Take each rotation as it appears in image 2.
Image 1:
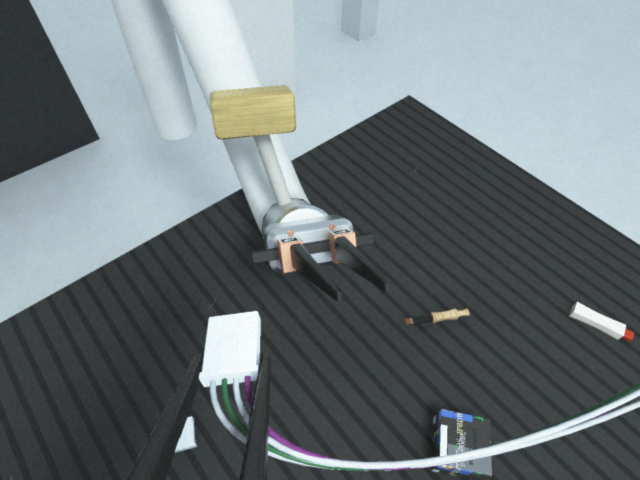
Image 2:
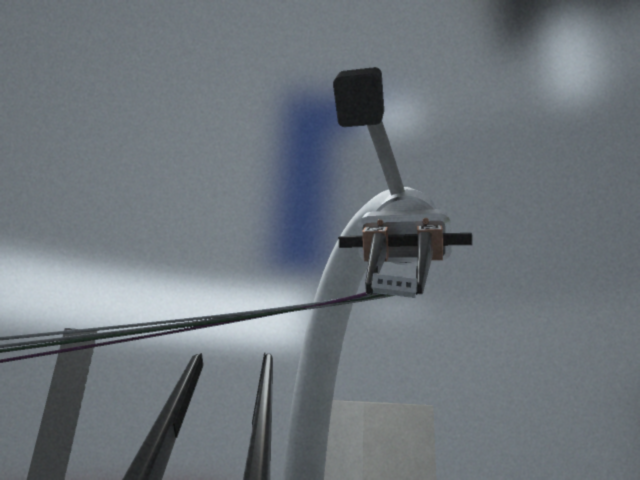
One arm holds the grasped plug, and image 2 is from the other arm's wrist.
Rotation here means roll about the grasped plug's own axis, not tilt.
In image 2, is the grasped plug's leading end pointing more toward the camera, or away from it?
toward
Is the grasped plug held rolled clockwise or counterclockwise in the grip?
clockwise
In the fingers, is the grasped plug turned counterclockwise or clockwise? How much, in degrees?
clockwise, 7°
